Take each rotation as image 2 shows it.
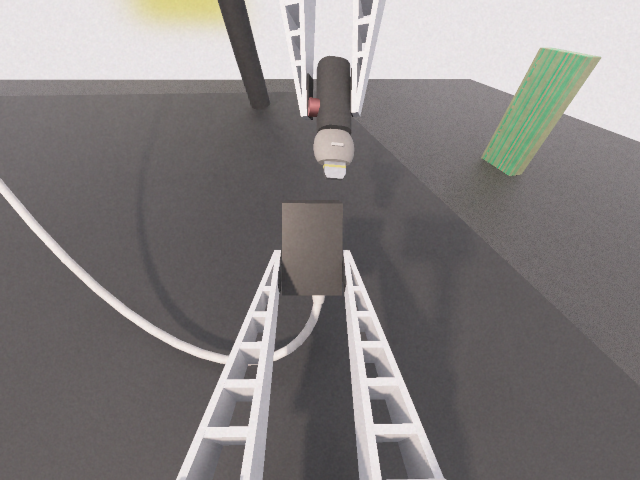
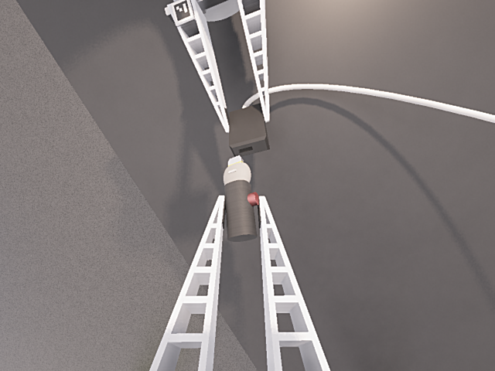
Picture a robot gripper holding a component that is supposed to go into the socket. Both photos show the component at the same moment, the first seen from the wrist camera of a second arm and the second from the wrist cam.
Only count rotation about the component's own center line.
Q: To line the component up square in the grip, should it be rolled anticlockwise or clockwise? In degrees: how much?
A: Clockwise, 27°

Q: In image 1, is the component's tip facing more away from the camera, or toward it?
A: Toward
